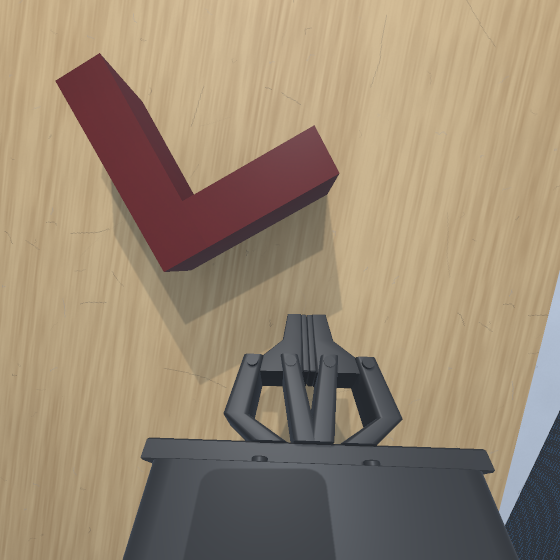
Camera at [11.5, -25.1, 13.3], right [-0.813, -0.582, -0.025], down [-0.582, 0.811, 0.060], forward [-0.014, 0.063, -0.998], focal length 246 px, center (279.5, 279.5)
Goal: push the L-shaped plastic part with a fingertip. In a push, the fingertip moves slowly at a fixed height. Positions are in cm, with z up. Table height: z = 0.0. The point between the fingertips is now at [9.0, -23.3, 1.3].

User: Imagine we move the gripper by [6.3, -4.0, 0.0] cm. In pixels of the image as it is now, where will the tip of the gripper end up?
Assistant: [247, 179]

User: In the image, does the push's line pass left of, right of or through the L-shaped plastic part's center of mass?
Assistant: Right of it

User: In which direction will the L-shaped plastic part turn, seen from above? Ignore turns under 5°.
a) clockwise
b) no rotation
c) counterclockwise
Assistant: c

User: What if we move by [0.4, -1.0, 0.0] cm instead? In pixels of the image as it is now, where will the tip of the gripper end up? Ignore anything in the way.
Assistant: [310, 303]

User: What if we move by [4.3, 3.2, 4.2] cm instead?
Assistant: [150, 357]
